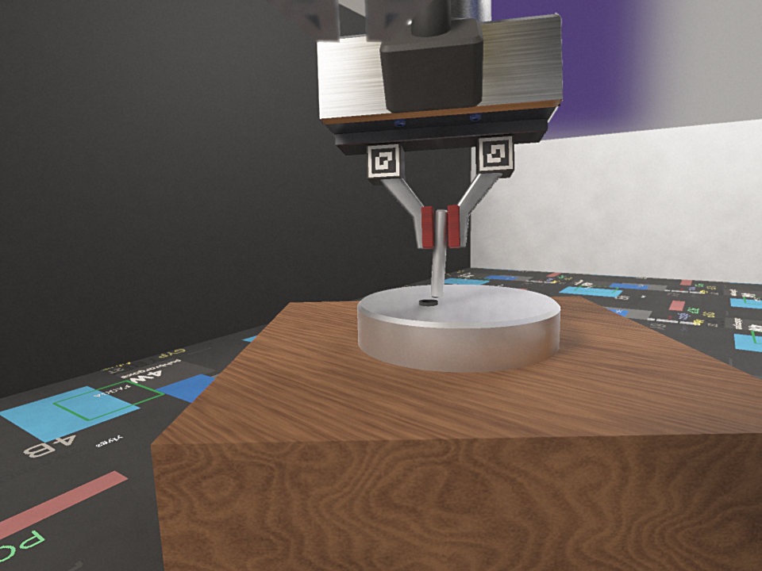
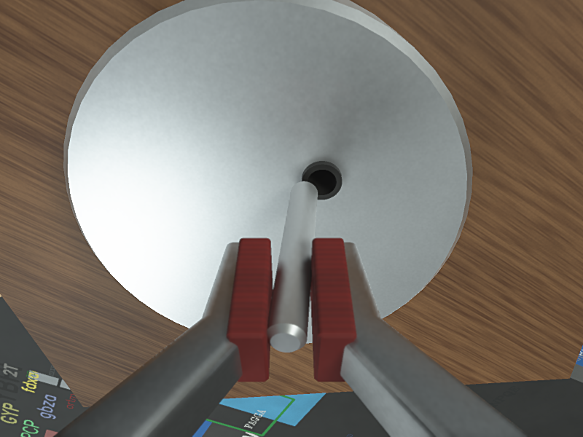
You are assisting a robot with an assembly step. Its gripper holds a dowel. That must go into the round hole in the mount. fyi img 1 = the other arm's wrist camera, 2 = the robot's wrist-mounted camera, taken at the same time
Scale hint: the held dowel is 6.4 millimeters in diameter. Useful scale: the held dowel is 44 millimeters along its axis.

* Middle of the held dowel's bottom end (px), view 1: (436, 297)
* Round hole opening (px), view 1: (428, 301)
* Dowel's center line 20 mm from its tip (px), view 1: (439, 258)
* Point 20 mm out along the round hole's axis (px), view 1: (428, 261)
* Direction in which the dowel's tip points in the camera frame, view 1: [-0.04, 0.99, 0.15]
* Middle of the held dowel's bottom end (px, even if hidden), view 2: (304, 191)
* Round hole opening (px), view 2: (321, 182)
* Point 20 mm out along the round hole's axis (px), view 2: (325, 231)
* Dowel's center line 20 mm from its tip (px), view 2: (297, 243)
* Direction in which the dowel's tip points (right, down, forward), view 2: [0.09, -0.57, 0.82]
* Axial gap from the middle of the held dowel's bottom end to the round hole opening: 1.5 mm
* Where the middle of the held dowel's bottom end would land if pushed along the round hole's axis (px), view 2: (304, 188)
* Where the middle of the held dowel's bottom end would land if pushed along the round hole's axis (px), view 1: (436, 300)
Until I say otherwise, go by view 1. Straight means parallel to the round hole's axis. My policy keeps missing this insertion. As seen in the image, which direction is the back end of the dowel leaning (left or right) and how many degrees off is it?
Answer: Right, 3.8 degrees
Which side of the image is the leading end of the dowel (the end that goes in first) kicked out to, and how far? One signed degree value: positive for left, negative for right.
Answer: 3.8°
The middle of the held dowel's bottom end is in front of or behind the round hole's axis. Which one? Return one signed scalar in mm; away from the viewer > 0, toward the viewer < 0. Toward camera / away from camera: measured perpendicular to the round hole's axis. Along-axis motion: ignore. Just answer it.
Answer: 1.4
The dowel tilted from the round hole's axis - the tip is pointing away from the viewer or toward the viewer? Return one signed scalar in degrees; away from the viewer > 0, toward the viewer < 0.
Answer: -1.1
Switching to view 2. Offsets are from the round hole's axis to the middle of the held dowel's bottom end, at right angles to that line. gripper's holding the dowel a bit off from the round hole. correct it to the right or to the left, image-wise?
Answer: to the right
